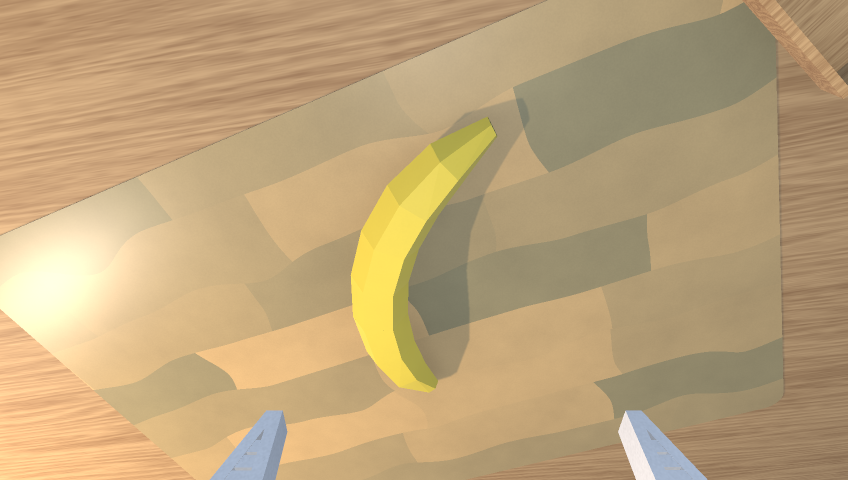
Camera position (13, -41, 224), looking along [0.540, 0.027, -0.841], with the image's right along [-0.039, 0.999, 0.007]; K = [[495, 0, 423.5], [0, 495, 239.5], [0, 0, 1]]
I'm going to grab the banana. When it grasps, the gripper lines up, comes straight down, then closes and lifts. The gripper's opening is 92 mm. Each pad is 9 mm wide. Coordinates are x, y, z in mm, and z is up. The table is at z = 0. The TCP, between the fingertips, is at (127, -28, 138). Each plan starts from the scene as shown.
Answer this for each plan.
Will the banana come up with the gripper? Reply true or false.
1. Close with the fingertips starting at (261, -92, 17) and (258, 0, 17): false
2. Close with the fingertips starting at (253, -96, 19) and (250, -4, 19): false
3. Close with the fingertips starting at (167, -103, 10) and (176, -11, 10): true
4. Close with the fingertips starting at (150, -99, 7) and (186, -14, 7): true
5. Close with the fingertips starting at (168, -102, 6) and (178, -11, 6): true
